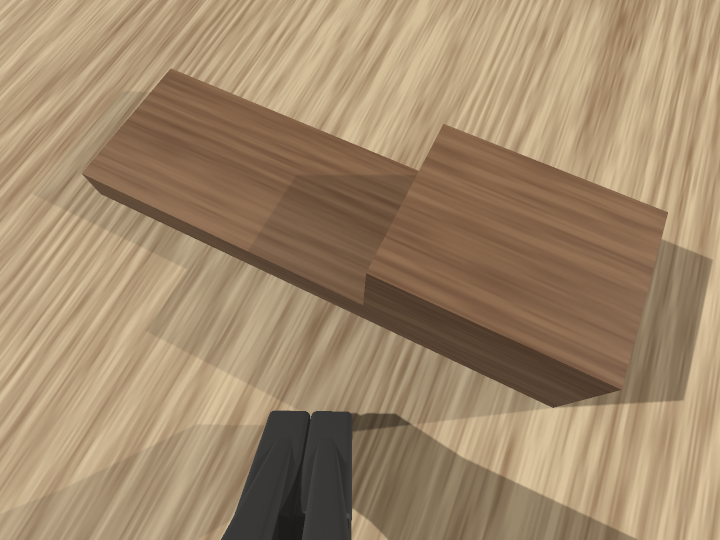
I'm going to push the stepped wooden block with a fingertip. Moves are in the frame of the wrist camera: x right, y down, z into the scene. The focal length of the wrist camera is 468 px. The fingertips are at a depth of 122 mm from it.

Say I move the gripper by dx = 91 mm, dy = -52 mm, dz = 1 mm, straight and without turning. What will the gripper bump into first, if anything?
The stepped wooden block

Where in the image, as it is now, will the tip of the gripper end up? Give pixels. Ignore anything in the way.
(656, 237)

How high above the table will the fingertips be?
29 mm
